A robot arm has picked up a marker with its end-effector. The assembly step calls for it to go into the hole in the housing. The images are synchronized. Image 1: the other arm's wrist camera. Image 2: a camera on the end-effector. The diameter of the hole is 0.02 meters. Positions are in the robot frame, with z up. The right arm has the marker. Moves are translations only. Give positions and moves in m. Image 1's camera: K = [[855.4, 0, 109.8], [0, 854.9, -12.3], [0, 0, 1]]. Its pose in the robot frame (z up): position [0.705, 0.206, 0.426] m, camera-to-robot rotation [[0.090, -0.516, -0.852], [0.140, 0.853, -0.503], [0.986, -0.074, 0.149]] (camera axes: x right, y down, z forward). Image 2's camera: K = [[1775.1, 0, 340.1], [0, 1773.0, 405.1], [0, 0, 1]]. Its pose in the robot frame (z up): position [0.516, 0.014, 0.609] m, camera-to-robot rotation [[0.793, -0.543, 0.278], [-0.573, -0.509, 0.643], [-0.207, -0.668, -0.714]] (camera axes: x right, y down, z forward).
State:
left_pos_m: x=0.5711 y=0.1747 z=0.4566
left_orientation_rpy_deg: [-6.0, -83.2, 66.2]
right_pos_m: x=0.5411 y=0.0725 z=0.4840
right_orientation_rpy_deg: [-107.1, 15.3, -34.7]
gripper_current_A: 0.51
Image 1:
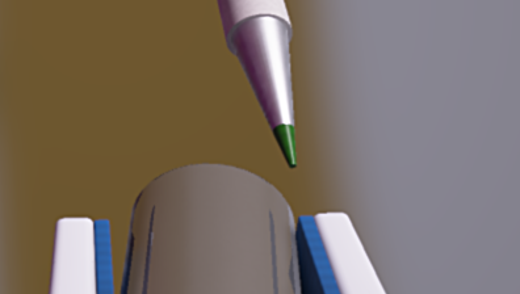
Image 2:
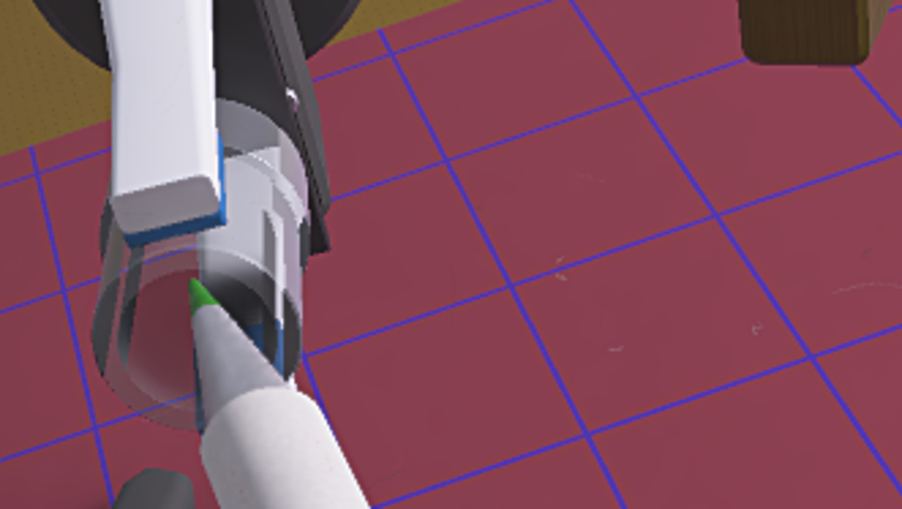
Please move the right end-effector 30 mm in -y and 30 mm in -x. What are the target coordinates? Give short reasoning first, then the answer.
Now at x=0.5411 y=0.0725 z=0.4840
Move by x=-0.0300 y=-0.0300 z=0.0000
x: 0.5411 - 0.0300 = 0.5111
y: 0.0725 - 0.0300 = 0.0425
z: 0.4840 + 0.0000 = 0.4840
So: x=0.5111 y=0.0425 z=0.4840
